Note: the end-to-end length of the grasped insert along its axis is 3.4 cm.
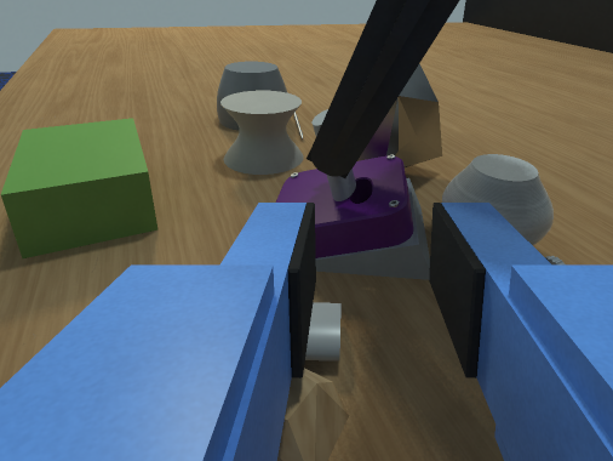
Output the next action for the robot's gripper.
Swing the grasped insert's tail end 2.4 degrees closer to the camera, pivoting on its leading end. Roll it 4.5 degrees counterclockwise, as seen from its tail end. Shift the grasped insert 6.9 mm right and 3.0 mm closer to the camera. Then slide it straight in.

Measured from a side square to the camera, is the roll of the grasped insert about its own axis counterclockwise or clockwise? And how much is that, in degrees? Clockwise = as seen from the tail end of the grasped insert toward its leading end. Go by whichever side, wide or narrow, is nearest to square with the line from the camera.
Clockwise, 15.2 degrees

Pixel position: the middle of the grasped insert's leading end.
(344, 189)

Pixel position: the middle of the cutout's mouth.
(360, 189)

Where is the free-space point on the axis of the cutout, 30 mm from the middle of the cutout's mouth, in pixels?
(344, 126)

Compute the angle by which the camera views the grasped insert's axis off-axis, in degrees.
66.2 degrees

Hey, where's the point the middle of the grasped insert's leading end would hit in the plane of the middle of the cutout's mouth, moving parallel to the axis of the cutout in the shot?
(344, 190)

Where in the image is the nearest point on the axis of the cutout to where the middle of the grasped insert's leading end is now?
(360, 188)
